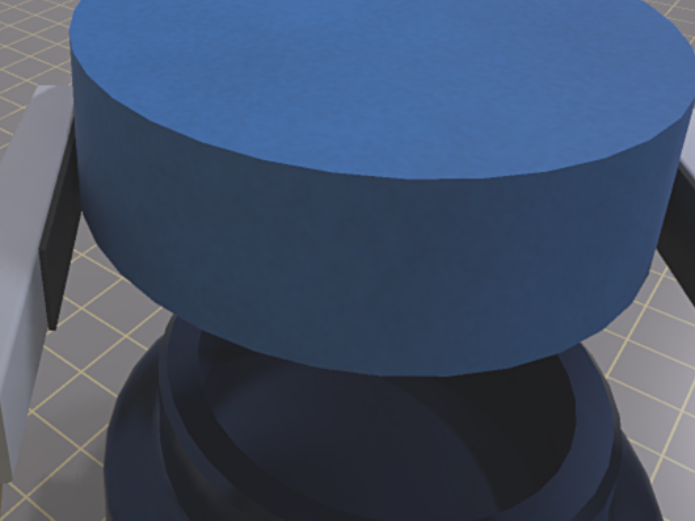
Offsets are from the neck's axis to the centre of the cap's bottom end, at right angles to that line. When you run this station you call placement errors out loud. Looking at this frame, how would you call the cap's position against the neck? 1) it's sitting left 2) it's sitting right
1

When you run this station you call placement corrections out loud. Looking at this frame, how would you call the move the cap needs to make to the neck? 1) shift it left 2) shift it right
2
